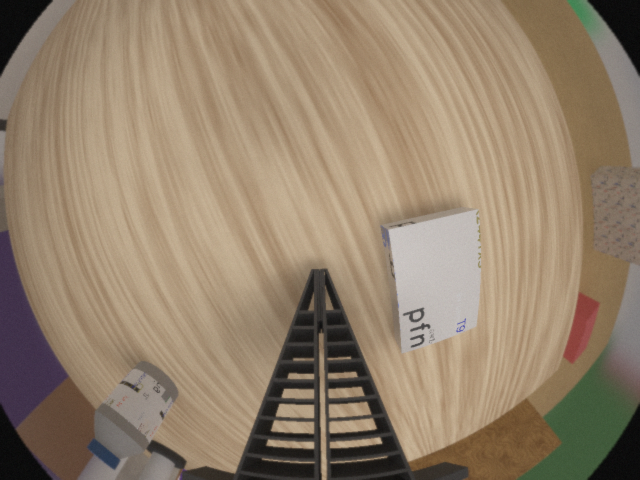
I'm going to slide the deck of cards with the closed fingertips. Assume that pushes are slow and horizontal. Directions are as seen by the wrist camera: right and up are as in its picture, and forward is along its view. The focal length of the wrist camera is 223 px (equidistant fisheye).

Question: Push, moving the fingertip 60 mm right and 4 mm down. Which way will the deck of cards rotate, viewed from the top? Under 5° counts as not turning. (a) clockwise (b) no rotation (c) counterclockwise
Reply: b

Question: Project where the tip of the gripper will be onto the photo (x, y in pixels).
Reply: (416, 280)

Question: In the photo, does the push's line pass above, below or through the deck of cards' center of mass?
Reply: Through it
